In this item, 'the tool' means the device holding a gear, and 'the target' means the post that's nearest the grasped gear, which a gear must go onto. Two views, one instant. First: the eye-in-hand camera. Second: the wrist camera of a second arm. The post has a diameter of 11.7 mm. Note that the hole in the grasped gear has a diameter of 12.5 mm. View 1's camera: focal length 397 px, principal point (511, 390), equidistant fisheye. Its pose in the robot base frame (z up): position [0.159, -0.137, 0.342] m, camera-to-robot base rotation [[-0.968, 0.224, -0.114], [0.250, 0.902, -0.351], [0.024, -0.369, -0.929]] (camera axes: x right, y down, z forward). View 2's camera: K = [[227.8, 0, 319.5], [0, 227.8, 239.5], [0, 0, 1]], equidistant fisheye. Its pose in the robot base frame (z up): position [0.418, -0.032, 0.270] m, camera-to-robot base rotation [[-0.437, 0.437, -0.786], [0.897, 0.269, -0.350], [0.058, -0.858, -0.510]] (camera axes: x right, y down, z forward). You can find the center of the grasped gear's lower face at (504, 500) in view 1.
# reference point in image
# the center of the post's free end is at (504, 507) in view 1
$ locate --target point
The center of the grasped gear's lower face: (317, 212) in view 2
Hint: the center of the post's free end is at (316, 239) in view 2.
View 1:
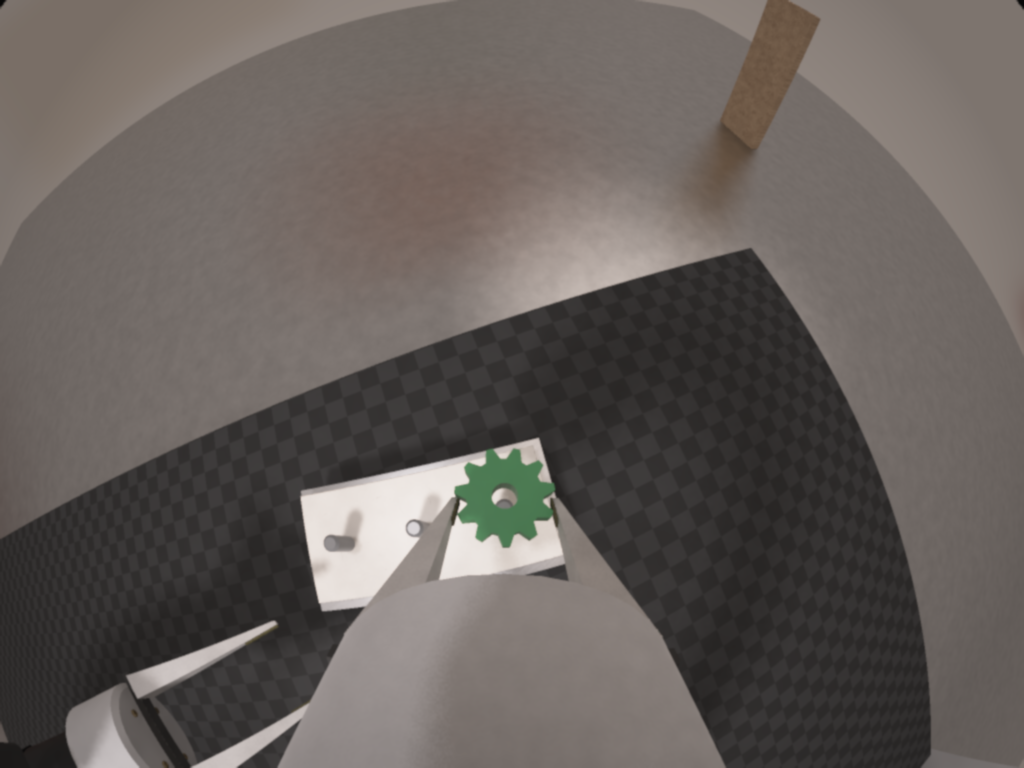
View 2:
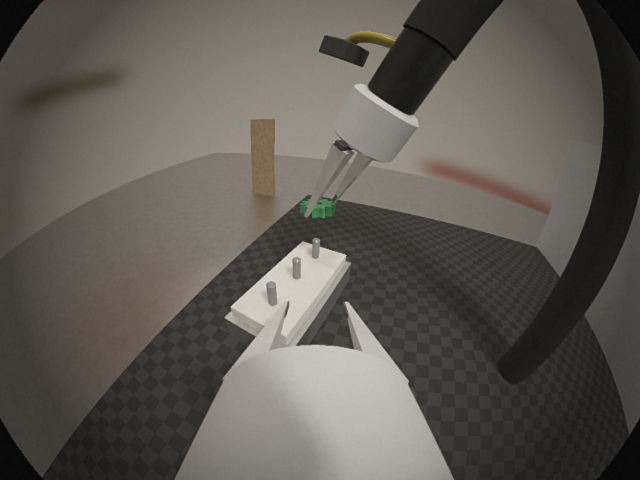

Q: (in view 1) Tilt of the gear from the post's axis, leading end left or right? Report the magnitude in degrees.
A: left, 1°
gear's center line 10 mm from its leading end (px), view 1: (504, 496)
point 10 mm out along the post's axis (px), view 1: (504, 506)
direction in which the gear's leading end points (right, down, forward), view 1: [-0.05, 0.44, 0.90]
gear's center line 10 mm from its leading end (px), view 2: (317, 205)
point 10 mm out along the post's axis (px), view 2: (316, 233)
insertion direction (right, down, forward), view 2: [-0.06, 0.86, 0.51]
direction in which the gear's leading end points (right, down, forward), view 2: [-0.02, 0.89, 0.45]
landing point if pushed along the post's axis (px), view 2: (316, 239)
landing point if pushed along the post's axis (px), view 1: (503, 507)
